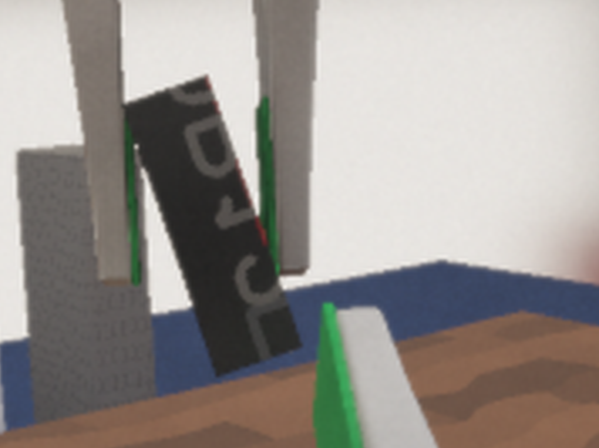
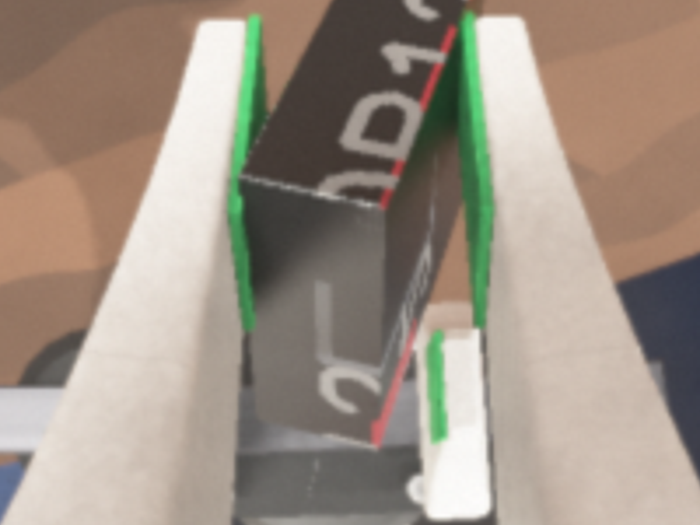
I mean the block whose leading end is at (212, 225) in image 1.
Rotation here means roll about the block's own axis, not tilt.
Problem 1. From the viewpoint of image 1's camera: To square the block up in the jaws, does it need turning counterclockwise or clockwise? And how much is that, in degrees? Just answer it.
clockwise, 16.3 degrees
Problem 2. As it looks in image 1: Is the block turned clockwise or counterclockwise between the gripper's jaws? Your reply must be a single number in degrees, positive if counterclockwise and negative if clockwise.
16.3
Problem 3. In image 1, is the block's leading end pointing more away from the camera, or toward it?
toward
